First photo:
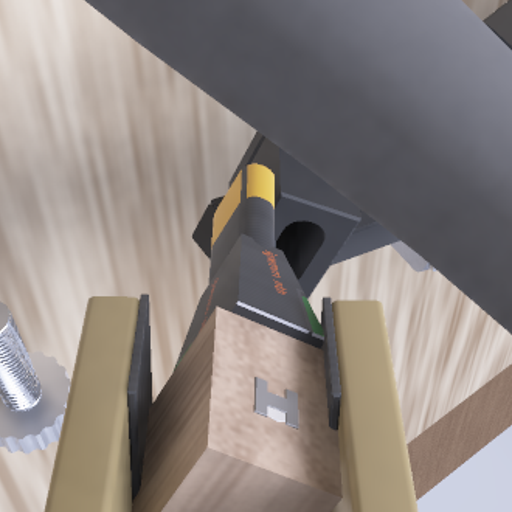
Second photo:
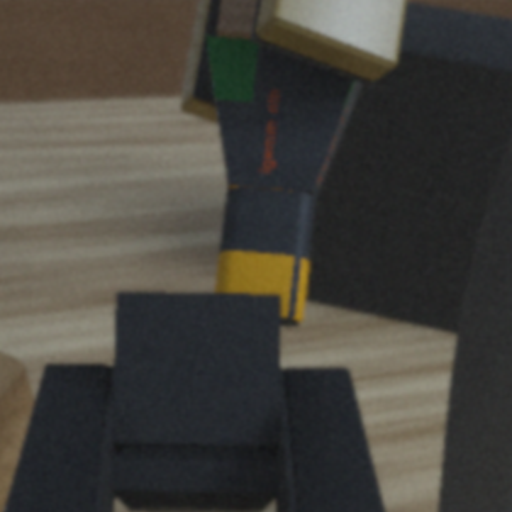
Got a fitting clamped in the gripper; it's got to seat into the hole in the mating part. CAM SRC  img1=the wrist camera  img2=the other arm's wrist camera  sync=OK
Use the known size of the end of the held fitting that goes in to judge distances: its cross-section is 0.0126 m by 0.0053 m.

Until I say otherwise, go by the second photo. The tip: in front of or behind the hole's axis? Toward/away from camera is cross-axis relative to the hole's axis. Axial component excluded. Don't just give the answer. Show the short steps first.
The second photo: tip at [256, 319], hole at [198, 304]
The first photo: tip at [244, 197], hole at [292, 253]
Let g be the gap along the axis, d the offset away from the second photo's camera, and s the offset to the right in the second photo
s ≈ 7.8 mm
In the second photo it looks -2.0 mm out along the axis: 0.97 g - 0.24 d + 0.01 s = -2.0
In the first photo it looks -6.6 mm across the axis (right is positive): -0.88 d + 0.47 s = -6.6
Solving: g = 0.7 mm, d = 11.7 mm
=> Behind
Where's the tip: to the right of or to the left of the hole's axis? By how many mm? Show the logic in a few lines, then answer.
Tip at [256, 319], hole at [198, 304]
Gap along the axis ≈ 0.7 mm
Pushed straight in, it lands at [256, 324]
Its miss has a component of 58.8 px to the right
Scale that way ≈ 7.51 px/mm
Offset = 58.8 / 7.51 = 7.8 mm
=> 7.8 mm right
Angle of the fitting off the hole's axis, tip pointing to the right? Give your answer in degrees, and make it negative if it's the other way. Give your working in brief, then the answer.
Tip at [256, 319]
30 mm back along its center line: [279, 118]
If it were straight, that would be at [258, 111]
The difference has a component of 21.3 px to the right
At about 7.07 px/mm, that's 21.3 / 7.07 = 3.0 mm
Its back end leans asin(3.0 / 30) = 6° that way, so its tip points to the left
=> -6
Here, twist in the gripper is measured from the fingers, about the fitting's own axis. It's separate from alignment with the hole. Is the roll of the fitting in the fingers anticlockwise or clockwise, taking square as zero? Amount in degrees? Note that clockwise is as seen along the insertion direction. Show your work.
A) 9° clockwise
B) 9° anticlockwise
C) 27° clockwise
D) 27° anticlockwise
Across its tip, its midline runs from [214, 315] to [299, 323]
Square in the fingers, that would run from [217, 310] to [295, 328]
So it's rolled about 27° clockwise
=> C
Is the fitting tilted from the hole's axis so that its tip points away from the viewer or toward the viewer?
Toward
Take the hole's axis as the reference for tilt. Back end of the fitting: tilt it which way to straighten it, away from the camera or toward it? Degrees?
Toward the camera, 4°
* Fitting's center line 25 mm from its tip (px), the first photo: [239, 308]
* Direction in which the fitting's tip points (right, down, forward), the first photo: [0.01, -0.56, 0.83]
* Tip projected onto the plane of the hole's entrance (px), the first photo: [244, 193]
